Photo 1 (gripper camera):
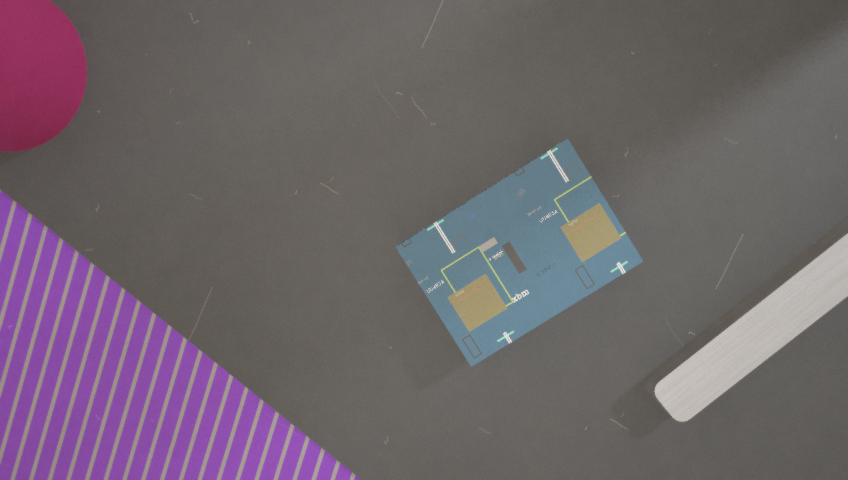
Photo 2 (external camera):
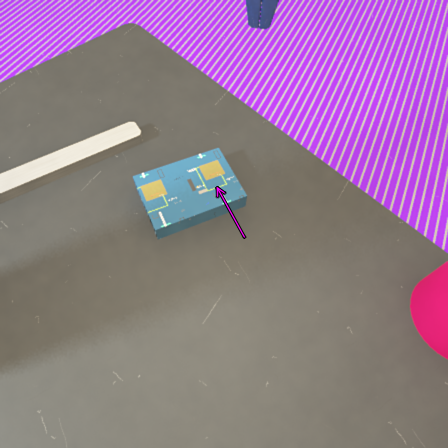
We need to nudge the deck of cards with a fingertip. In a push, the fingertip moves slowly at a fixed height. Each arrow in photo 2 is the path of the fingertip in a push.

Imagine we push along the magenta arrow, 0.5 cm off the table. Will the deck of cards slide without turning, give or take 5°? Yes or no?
No
